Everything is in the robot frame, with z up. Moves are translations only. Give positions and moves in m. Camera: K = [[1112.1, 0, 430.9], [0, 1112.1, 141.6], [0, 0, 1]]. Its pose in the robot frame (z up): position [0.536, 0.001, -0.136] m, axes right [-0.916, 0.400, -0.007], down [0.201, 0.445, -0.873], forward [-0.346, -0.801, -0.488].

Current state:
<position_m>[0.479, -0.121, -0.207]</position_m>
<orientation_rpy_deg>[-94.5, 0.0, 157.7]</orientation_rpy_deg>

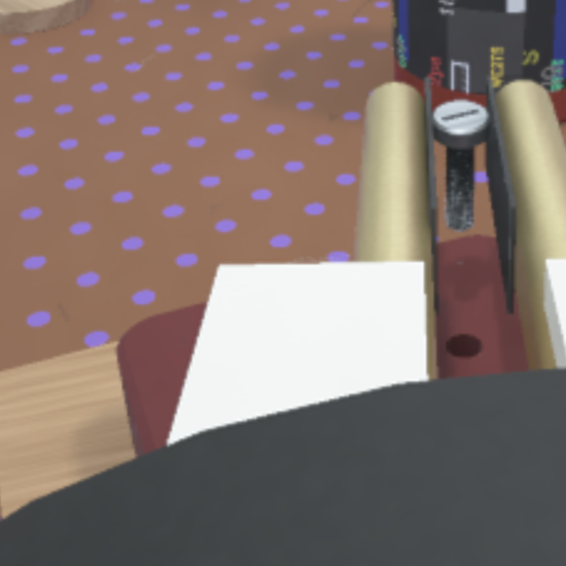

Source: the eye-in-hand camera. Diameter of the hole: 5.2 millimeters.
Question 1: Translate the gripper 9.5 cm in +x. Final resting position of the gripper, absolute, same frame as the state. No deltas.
[0.574, -0.121, -0.207]
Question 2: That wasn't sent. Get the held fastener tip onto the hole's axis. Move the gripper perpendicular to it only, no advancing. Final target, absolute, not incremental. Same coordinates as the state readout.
[0.481, -0.115, -0.207]
